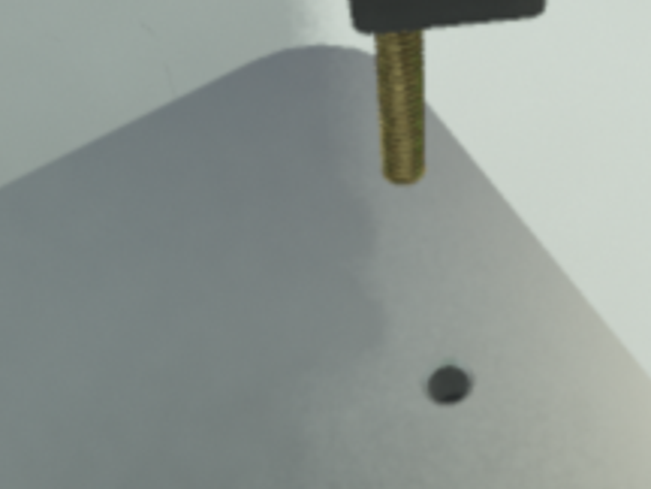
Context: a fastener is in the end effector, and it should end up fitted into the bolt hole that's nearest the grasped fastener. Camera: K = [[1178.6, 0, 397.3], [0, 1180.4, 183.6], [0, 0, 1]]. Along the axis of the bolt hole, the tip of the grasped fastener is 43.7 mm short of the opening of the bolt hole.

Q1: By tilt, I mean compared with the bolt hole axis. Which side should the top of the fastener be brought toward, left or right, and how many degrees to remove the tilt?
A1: Left, 9°

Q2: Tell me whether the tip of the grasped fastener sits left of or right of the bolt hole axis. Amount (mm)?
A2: right, 1 mm

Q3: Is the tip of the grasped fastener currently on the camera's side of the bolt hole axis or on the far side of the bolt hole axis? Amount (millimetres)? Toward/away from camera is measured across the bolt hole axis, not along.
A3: camera's side, 3 mm

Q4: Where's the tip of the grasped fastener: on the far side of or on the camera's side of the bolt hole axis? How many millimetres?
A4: camera's side, 3 mm

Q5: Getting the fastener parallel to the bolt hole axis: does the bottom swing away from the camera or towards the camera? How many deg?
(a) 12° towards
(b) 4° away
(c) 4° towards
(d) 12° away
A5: b

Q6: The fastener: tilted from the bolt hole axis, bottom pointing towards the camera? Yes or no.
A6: yes

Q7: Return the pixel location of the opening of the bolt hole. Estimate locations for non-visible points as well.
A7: (447, 381)

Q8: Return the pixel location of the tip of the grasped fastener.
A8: (403, 171)

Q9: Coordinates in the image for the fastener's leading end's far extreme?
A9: (399, 155)

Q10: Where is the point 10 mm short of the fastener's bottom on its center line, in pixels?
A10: (400, 84)

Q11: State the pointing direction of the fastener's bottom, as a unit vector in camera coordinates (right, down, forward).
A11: [0.03, 0.69, 0.72]

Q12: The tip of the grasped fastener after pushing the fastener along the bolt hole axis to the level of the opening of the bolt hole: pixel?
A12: (462, 404)

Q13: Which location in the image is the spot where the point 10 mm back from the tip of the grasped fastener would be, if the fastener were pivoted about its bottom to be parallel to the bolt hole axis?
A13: (384, 94)

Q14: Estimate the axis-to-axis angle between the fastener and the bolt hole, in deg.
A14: 10°
